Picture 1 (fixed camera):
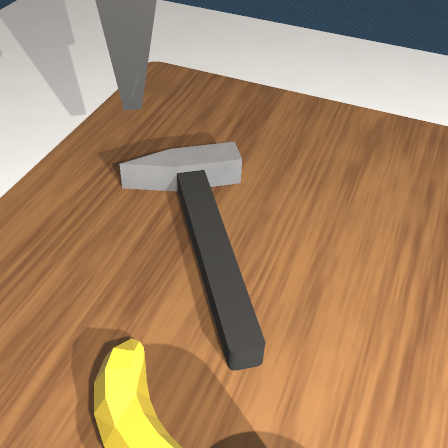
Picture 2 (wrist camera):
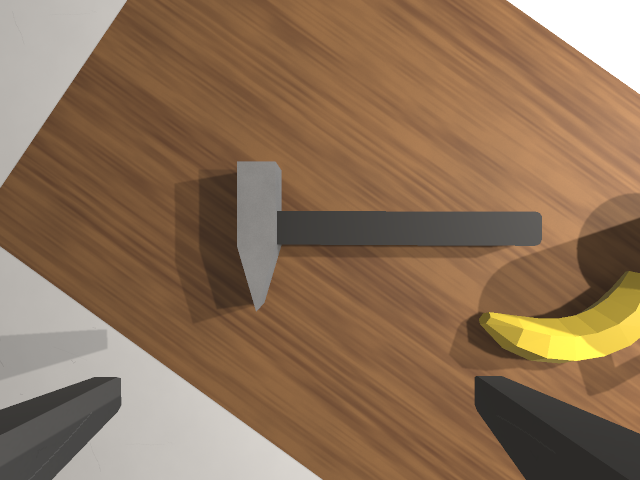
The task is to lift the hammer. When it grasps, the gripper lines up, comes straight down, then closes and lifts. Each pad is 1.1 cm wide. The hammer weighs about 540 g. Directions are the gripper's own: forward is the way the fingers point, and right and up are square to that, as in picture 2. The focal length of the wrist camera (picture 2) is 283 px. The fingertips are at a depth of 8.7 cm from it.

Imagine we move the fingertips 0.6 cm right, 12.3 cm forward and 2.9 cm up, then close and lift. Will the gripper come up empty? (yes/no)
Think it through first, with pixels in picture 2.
Open fingertips: (247, 262) and (394, 260)
Their height above the table: 1.7 cm
Way in: a finger hits the hammer at (243, 257).
Answer: yes

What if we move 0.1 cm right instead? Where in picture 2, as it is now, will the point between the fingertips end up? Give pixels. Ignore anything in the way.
(297, 390)

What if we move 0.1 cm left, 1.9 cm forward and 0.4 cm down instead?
(298, 373)
